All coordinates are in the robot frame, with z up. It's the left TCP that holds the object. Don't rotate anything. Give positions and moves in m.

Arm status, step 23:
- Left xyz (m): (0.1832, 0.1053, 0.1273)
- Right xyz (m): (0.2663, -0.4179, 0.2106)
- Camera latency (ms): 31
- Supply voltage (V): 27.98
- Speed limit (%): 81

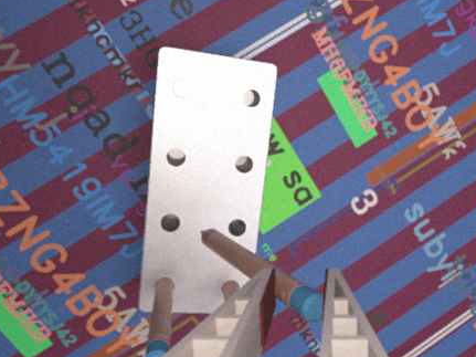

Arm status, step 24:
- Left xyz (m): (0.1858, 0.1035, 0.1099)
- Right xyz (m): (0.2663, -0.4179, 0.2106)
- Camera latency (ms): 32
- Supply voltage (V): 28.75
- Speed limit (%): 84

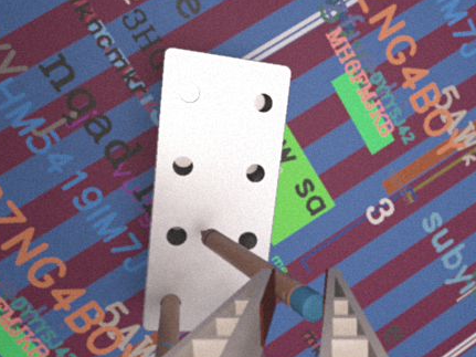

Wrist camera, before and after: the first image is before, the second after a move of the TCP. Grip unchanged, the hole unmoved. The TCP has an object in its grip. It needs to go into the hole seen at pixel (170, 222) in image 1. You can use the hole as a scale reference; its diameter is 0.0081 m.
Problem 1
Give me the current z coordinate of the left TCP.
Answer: 0.1099
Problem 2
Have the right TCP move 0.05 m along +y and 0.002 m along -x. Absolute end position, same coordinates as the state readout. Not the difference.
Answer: (0.2643, -0.3679, 0.2106)
